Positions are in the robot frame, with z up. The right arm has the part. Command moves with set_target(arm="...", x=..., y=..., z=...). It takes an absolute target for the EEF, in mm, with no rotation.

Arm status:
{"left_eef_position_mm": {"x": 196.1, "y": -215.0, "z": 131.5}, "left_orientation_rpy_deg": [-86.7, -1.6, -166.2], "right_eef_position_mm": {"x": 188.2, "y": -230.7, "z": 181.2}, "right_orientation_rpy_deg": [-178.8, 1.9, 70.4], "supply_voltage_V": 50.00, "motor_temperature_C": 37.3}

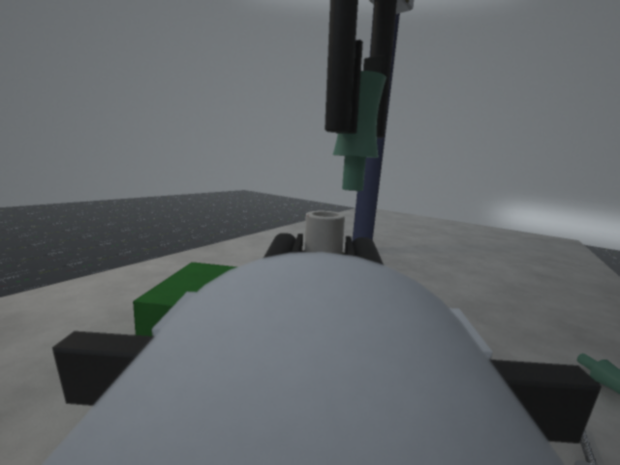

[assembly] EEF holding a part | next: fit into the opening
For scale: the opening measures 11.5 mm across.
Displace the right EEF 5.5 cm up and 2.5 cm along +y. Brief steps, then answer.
Now at {"x": 188.2, "y": -230.7, "z": 181.2}
Move by {"x": 0.0, "y": 25.0, "z": 55.0}
x: 188.2 + 0.0 = 188.2
y: -230.7 + 25.0 = -205.7
z: 181.2 + 55.0 = 236.2
Answer: set_target(arm="right", x=188.2, y=-205.7, z=236.2)
